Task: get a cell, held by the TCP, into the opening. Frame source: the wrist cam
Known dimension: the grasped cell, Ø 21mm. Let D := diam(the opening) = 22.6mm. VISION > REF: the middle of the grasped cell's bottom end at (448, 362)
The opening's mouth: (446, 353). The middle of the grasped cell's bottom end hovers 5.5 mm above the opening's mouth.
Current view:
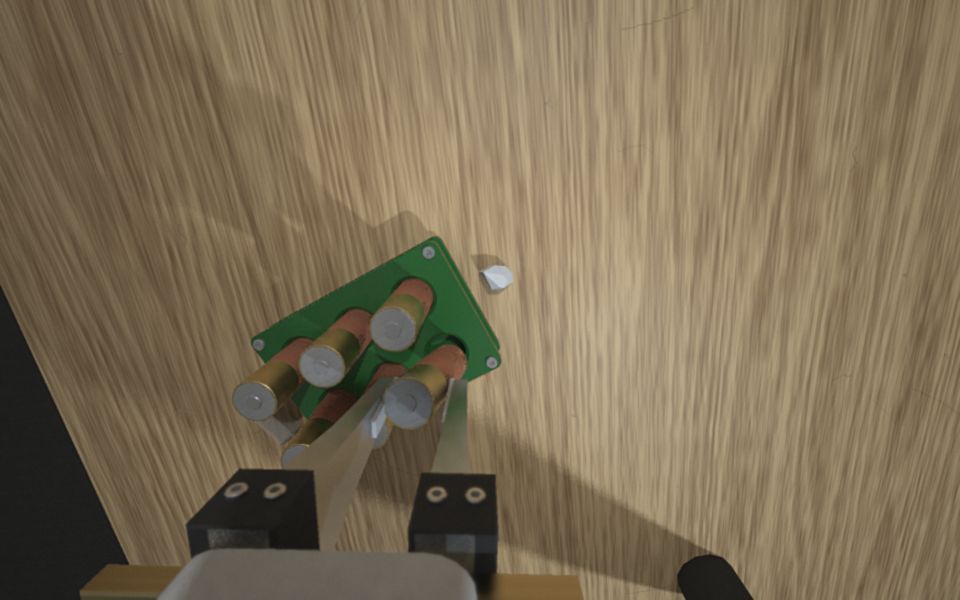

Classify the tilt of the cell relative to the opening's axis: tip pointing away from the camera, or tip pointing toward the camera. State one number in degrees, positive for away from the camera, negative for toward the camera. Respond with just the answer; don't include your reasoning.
+10
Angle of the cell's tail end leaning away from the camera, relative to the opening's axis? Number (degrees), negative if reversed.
-10
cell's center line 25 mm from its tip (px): (437, 373)
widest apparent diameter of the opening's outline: 39 px
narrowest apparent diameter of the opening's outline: 35 px
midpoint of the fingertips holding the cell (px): (424, 384)
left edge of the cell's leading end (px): (431, 358)
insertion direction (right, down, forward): [0.01, -0.27, 0.96]
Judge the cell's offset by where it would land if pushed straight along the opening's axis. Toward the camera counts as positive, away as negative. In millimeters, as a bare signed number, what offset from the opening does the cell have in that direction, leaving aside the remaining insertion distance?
-2.6
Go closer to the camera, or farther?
Closer.
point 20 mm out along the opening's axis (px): (442, 369)
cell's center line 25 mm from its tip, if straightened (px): (444, 384)
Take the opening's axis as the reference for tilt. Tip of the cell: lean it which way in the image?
Left
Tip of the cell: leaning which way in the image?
Right
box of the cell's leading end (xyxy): [431, 344, 466, 380]
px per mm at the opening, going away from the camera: 1.6
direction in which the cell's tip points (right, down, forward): [0.15, -0.05, 0.99]
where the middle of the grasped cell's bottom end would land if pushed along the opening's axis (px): (449, 358)
